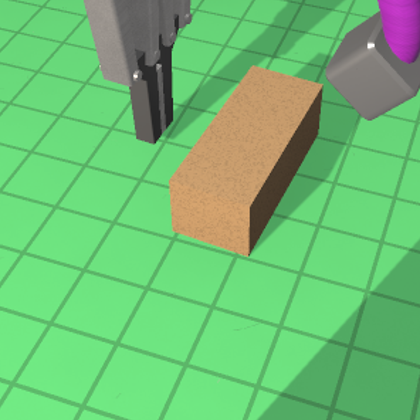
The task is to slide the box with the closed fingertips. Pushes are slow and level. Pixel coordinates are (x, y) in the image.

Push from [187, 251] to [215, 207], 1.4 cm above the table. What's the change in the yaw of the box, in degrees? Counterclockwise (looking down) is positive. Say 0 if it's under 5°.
0
